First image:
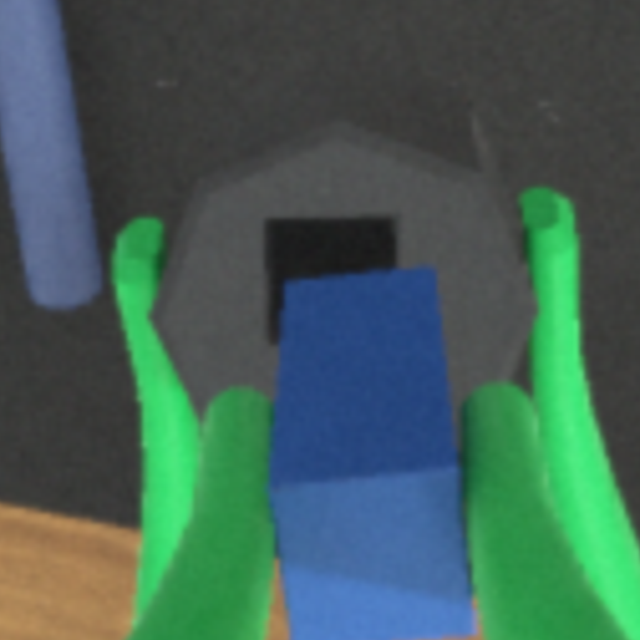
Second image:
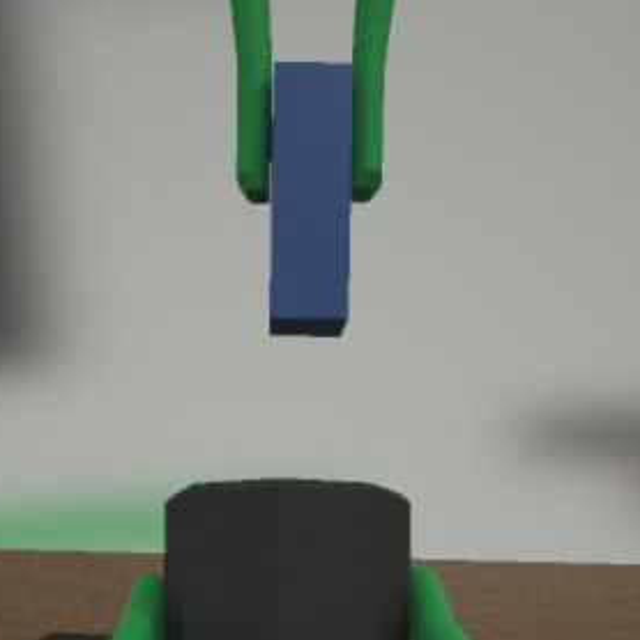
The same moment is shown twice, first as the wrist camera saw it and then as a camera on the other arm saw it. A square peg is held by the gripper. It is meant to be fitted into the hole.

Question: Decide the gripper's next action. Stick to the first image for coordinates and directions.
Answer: Tilt the square peg's back end 3.9° toward the camera, pivoting on its tip. Roll it 5.4° clockwise, as seen from its back end. Shift the square peg 3 mm left and 3 mm away from the camera. Then push it straight in.
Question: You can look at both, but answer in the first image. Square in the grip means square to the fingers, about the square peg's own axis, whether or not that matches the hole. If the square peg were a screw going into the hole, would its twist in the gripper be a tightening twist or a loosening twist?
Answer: It would be a loosening twist of 5.4 degrees.
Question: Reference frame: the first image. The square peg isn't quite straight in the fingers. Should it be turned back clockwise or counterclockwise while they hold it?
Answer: It should be turned back clockwise, 5.4 degrees.
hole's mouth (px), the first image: (330, 281)
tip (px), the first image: (368, 342)
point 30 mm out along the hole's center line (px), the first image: (321, 390)
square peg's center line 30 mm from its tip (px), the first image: (372, 516)
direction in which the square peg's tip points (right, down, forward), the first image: [0.02, -0.37, 0.93]
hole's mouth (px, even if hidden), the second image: (281, 496)
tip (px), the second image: (307, 328)
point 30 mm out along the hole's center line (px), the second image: (282, 295)
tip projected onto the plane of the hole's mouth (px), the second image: (306, 498)
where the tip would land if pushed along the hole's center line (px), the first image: (370, 255)
